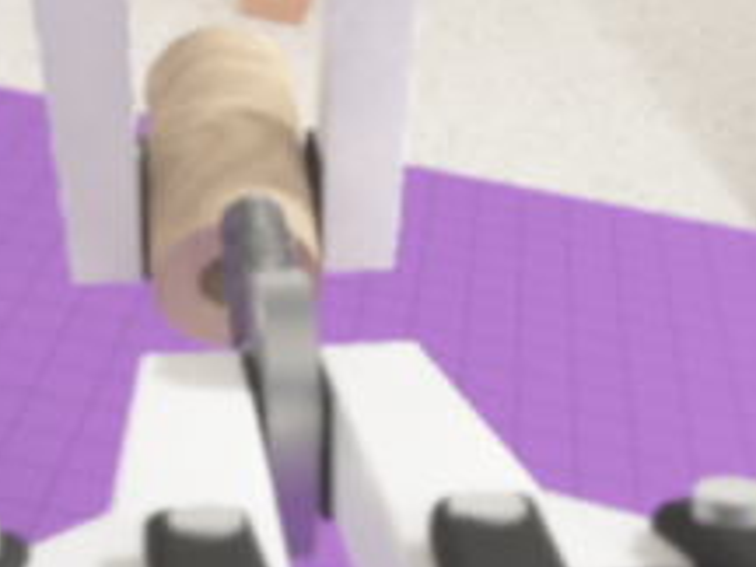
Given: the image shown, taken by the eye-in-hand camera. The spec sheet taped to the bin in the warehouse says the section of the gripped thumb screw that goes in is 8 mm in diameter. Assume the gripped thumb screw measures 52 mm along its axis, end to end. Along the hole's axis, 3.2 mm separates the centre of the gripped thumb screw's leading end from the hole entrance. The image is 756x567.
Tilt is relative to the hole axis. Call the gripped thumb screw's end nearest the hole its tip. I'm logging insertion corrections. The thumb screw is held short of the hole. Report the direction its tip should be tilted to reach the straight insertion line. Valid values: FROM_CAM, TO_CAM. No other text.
TO_CAM

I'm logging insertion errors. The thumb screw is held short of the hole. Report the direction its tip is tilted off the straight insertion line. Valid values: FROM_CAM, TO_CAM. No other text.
FROM_CAM
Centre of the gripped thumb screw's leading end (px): (252, 223)
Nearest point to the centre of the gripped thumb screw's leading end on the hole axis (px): (238, 304)

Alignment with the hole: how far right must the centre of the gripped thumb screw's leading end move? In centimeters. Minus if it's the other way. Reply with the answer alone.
-0.26

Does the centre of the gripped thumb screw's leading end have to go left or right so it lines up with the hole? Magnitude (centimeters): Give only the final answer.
Left, 0.26 cm
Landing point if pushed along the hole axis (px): (250, 205)

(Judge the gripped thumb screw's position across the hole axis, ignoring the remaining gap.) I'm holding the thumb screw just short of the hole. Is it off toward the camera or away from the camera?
It's off toward the camera.

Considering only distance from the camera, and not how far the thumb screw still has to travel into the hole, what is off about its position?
It is too close to the camera
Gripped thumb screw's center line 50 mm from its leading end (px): (289, 464)
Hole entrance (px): (236, 286)
